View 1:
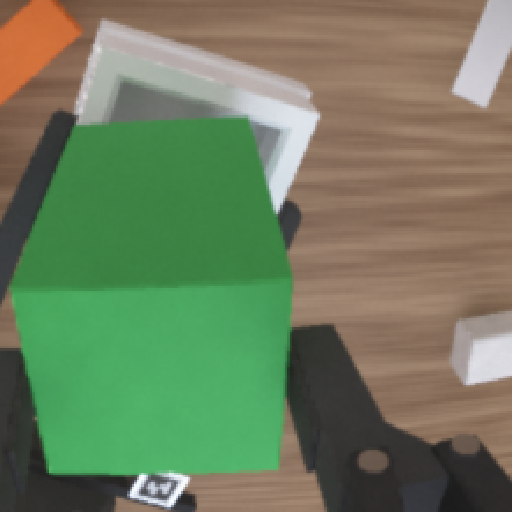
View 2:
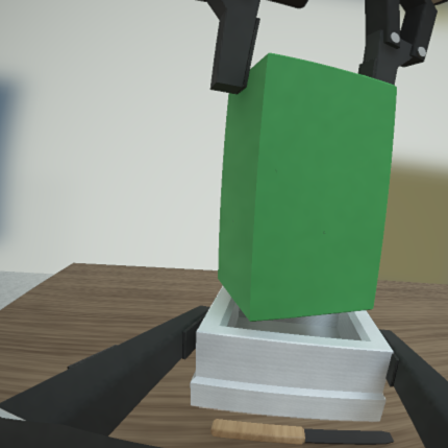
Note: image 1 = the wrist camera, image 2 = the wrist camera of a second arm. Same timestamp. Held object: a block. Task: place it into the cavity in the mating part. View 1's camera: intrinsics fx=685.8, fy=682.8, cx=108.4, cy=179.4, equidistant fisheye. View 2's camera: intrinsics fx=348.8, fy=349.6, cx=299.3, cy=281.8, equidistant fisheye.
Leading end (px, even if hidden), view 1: (166, 197)
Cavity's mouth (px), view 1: (176, 182)
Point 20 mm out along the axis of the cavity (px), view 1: (181, 214)
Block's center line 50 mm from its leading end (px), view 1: (161, 297)
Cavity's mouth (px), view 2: (293, 308)
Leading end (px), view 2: (289, 294)
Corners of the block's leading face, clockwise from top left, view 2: (219, 280), (314, 276), (370, 309), (250, 321)
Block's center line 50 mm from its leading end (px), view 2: (299, 163)
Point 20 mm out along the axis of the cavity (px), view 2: (300, 260)
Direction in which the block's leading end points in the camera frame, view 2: [-0.08, 0.96, 0.28]
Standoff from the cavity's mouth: 6.6 mm
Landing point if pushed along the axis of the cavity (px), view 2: (287, 309)
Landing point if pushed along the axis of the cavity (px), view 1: (165, 187)
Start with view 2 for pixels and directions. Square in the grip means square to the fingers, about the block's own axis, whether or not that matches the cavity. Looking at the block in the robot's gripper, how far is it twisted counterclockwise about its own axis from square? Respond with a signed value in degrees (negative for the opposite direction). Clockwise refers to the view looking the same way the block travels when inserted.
0
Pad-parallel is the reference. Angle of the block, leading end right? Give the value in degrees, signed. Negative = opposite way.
4
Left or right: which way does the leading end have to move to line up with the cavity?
Right
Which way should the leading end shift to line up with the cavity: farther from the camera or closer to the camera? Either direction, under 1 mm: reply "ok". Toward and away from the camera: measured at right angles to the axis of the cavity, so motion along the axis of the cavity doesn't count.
Farther
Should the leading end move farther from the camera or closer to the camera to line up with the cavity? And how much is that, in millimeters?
Farther, 2.8 mm
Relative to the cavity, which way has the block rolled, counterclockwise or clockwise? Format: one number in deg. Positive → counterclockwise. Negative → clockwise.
22
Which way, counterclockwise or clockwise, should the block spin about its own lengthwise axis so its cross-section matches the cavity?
Clockwise
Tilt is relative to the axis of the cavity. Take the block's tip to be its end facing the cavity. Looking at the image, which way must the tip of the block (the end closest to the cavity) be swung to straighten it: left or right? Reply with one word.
left
